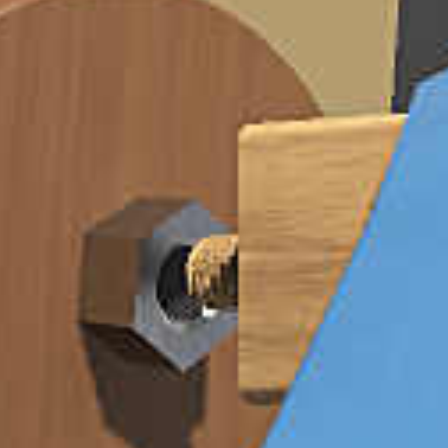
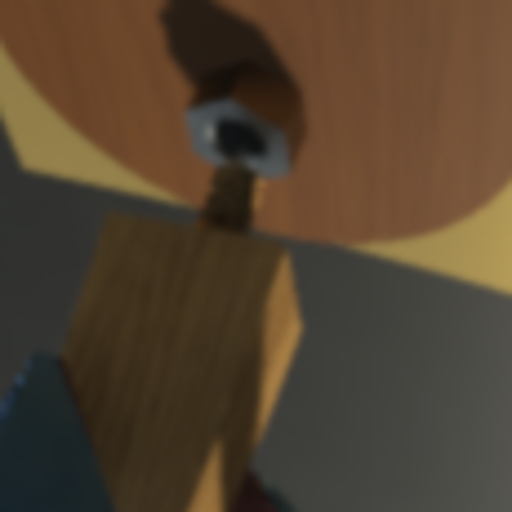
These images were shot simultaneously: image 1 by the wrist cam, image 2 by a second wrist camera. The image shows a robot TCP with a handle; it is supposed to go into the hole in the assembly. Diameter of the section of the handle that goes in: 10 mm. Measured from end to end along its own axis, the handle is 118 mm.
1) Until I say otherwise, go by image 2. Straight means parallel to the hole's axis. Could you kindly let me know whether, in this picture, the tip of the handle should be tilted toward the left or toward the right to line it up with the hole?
The tip should be tilted toward the right.
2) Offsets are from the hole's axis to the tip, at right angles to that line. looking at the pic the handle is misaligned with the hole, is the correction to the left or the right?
to the left
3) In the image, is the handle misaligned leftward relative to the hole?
No
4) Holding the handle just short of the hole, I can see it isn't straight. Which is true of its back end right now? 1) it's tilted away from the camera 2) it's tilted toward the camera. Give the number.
1
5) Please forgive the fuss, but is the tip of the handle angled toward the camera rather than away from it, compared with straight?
Yes
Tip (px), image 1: (212, 273)
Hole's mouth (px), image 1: (189, 285)
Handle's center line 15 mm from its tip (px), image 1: (294, 269)
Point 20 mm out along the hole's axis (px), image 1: (304, 298)
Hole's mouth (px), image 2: (237, 142)
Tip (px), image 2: (240, 177)
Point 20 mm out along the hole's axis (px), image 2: (198, 221)
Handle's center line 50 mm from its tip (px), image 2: (156, 418)
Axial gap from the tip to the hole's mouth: 6 mm
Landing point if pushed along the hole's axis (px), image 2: (251, 152)
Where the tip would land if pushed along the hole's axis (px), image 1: (177, 270)
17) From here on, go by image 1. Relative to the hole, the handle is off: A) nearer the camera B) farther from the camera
A
